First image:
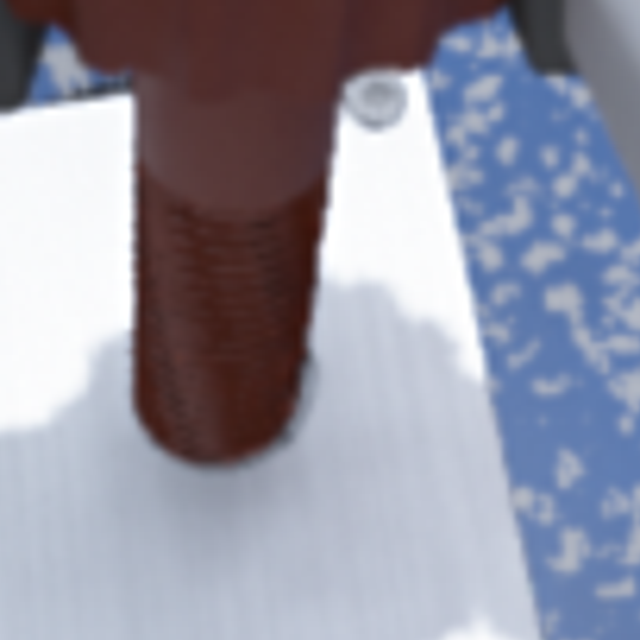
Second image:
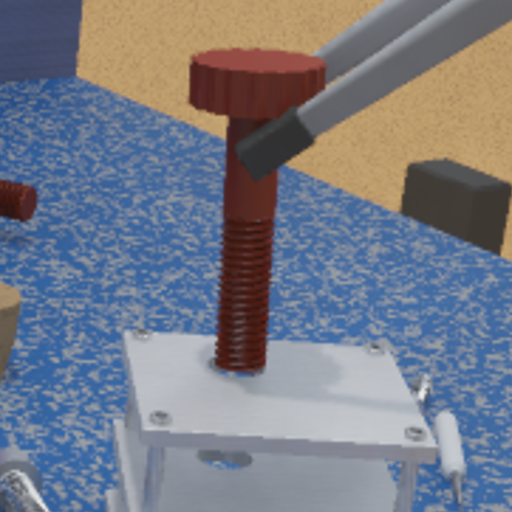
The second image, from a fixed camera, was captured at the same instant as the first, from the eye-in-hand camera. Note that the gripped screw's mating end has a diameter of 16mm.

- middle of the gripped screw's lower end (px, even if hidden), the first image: (217, 390)
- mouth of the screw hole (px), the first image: (224, 382)
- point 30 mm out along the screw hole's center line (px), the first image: (217, 242)
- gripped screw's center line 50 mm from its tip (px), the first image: (239, 94)
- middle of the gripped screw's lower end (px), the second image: (240, 365)
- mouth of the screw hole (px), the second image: (236, 366)
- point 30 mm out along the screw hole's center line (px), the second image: (248, 271)
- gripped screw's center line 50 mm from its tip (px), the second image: (249, 201)
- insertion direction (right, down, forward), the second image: [-0.09, 0.90, 0.43]
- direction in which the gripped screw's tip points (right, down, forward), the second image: [-0.03, 0.93, 0.37]
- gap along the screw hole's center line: 0.8 mm
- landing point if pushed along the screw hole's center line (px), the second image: (239, 367)
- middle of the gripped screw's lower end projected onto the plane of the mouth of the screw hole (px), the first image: (217, 393)
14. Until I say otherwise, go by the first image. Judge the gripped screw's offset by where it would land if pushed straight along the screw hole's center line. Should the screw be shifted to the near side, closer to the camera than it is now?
No
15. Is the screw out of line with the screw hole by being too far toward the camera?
Yes
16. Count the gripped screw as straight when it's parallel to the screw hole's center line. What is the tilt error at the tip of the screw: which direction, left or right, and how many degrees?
Left, 3°
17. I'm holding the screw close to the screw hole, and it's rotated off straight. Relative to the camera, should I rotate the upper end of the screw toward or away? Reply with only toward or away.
toward
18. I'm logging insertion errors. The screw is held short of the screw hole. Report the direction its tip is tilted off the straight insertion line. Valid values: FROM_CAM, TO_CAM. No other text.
TO_CAM
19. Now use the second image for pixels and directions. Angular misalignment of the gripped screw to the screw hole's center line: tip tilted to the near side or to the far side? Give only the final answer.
near side
